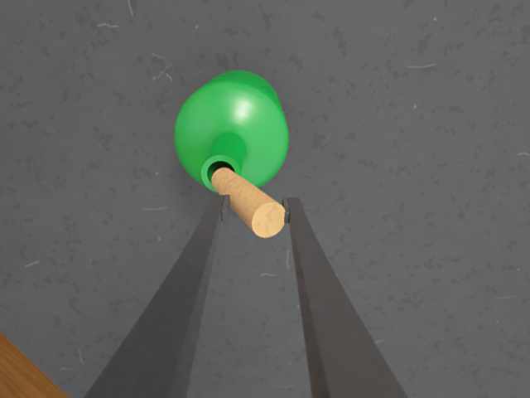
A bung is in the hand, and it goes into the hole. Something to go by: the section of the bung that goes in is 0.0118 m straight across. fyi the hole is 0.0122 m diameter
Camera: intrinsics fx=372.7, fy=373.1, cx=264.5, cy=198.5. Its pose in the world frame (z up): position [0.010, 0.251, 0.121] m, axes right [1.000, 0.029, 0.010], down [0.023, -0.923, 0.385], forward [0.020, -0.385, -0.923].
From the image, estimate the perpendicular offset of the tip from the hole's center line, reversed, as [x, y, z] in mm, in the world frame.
[-1.3, 0.8, 0.0]

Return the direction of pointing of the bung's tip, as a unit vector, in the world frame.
[-0.44, -0.01, -0.90]

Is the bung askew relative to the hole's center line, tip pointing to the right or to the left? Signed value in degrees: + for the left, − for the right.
25

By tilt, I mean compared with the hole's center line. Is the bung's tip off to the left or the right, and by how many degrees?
The left, 25°

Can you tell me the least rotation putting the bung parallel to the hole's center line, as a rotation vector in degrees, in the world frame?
[0, -26, 0]
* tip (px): (223, 179)
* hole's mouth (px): (221, 174)
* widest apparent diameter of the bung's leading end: 24 px
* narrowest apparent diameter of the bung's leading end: 22 px
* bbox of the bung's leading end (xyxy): [211, 167, 234, 191]
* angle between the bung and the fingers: 26°
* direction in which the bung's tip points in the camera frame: [-0.44, -0.35, 0.82]
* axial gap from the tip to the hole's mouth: 4.5 mm
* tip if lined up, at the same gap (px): (220, 177)
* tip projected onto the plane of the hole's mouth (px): (224, 176)
